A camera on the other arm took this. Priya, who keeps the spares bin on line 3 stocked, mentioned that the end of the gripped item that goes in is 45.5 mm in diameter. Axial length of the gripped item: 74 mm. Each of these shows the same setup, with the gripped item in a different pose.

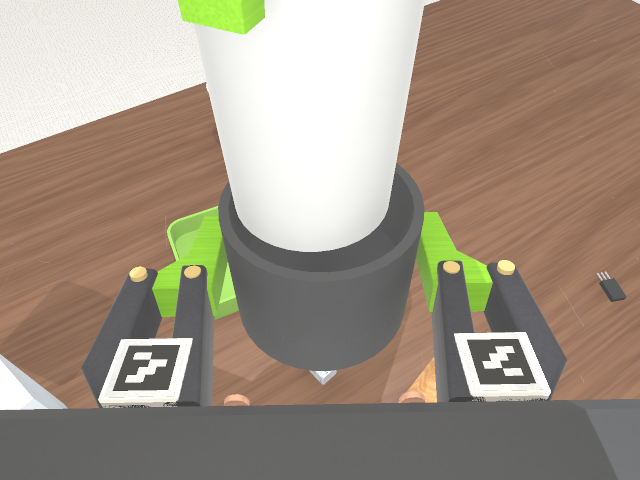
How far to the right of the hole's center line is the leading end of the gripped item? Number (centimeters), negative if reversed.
-0.27
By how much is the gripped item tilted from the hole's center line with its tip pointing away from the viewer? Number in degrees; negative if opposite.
0
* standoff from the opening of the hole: 0.23 cm

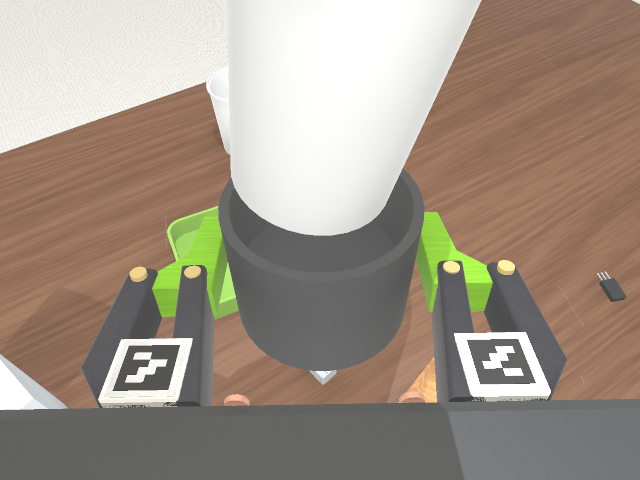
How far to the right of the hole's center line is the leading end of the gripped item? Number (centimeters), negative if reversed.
-0.25
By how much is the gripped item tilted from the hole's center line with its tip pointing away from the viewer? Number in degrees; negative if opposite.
6
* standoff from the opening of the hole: 1.08 cm

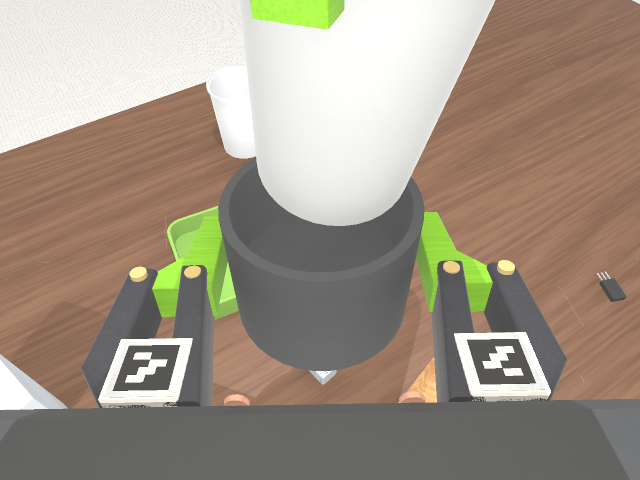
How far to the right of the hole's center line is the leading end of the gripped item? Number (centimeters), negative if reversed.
0.36
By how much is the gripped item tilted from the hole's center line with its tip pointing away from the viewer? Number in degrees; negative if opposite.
15
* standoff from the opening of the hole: 0.86 cm

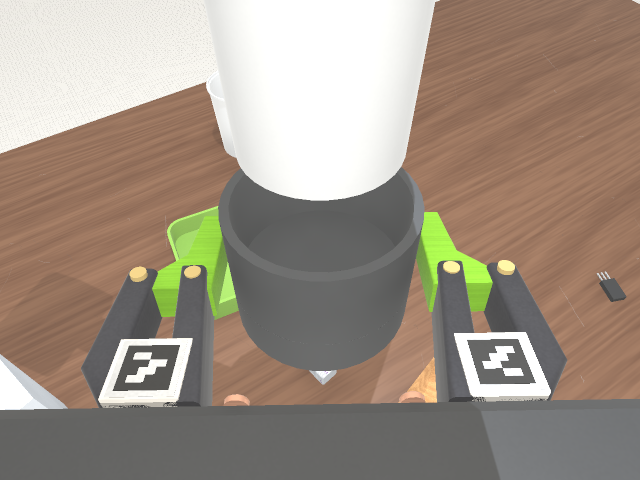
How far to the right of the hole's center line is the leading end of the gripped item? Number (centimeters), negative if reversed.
0.00
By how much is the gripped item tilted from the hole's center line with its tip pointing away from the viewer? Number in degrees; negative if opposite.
0
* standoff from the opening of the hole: 2.08 cm

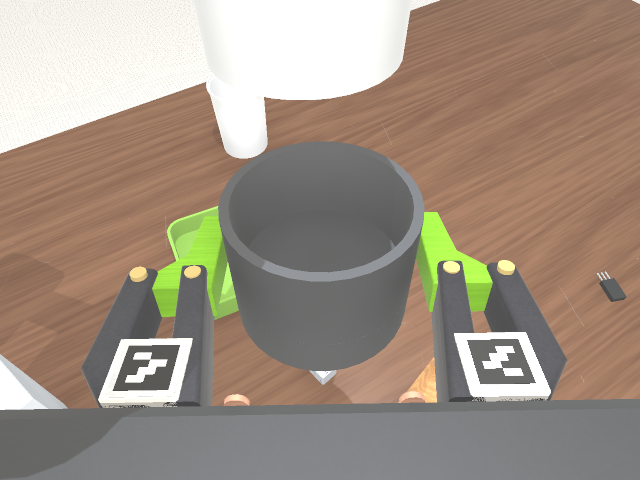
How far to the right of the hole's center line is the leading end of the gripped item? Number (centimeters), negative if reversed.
-0.35
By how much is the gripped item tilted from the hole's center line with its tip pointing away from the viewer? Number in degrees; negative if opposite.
0
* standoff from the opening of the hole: 4.63 cm

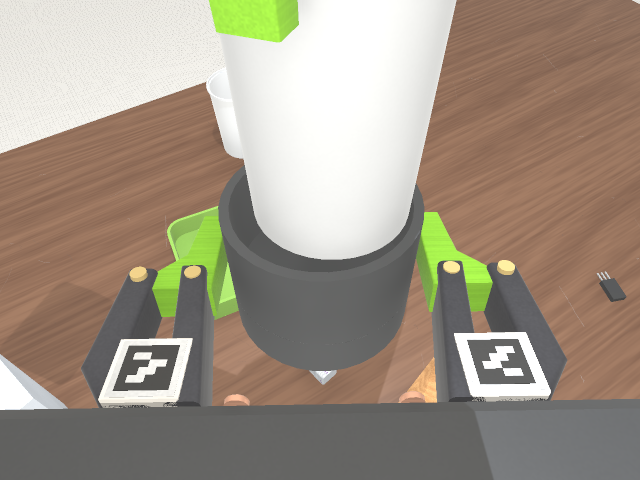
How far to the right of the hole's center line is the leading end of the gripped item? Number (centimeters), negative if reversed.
0.30
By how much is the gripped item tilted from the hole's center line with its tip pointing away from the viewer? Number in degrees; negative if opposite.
0
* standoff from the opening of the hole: 0.17 cm

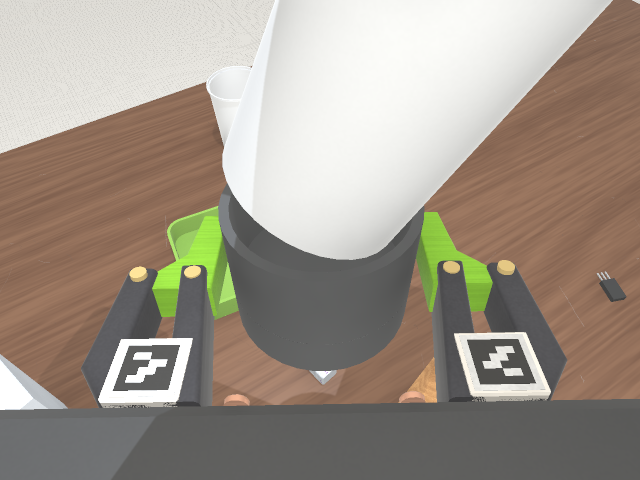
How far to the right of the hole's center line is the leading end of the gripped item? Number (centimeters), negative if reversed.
-0.17
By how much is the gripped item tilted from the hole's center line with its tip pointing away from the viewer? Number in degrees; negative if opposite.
0
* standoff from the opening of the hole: 2.19 cm

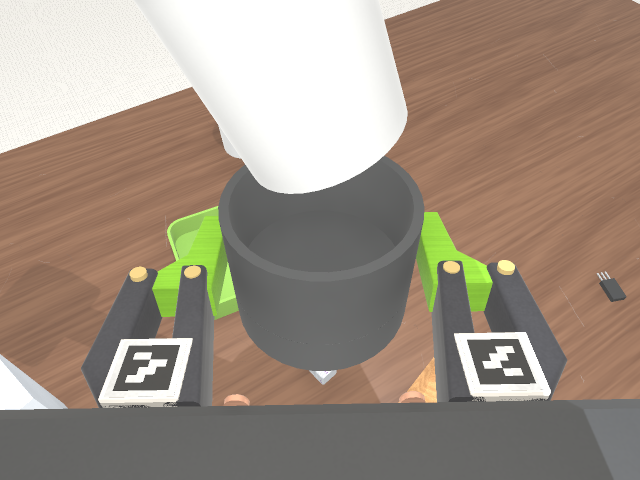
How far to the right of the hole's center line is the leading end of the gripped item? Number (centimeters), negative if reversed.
0.14
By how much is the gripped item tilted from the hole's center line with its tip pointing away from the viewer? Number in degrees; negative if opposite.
-1
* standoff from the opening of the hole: 2.06 cm
